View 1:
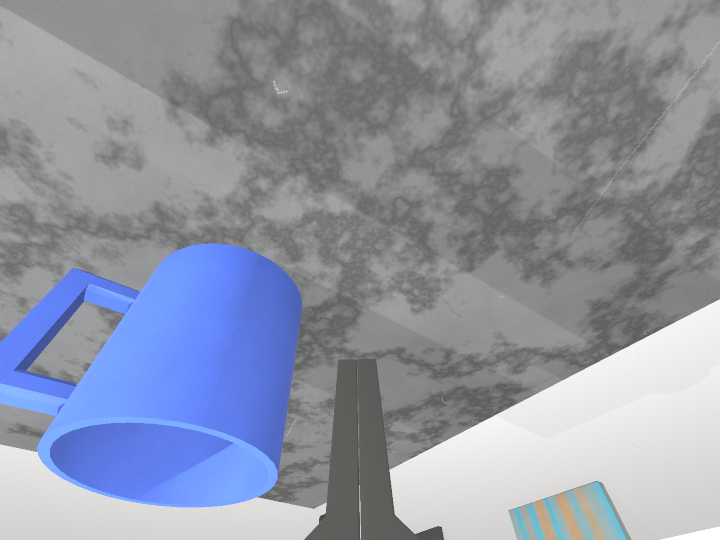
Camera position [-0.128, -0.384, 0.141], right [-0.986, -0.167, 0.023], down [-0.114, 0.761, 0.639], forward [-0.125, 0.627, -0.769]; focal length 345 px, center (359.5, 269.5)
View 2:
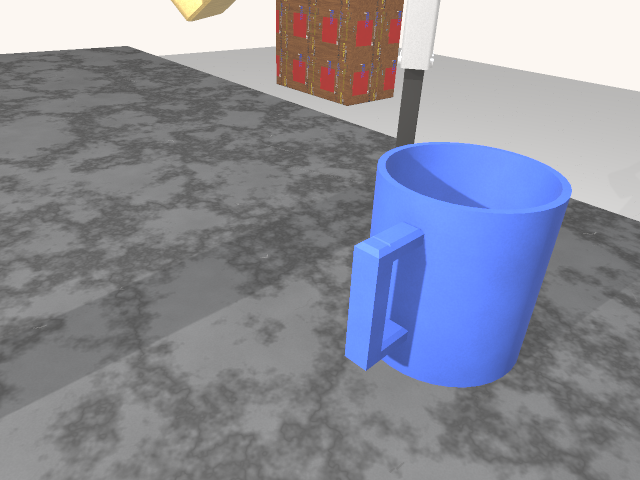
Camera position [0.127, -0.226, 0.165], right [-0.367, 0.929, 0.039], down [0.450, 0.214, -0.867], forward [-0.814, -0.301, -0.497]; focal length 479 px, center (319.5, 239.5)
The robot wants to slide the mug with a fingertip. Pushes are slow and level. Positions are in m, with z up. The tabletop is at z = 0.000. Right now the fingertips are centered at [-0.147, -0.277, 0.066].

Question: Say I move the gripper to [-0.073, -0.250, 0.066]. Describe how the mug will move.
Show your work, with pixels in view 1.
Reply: The push goes from [357, 367] to [158, 392].
In view 1, it goes mostly left.
The center of mass is at [197, 352]. Projected to the push's height, it's at [173, 410].
The push's line passes above the center of mass.
Pushing left, above the center of mass, turns it counterclockwise.
Answer: It slides, and turns counterclockwise by about 20° (seen from above).

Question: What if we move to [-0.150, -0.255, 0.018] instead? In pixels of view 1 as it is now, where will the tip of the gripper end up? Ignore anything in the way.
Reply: [354, 311]

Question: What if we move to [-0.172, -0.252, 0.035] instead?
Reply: [397, 346]

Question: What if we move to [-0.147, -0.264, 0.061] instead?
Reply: [351, 373]

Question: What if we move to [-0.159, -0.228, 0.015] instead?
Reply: [362, 342]

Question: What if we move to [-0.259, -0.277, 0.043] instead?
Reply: [596, 342]

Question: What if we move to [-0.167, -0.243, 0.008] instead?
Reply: [381, 315]

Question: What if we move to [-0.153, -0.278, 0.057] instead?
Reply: [372, 346]

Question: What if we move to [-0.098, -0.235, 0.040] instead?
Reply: [242, 363]
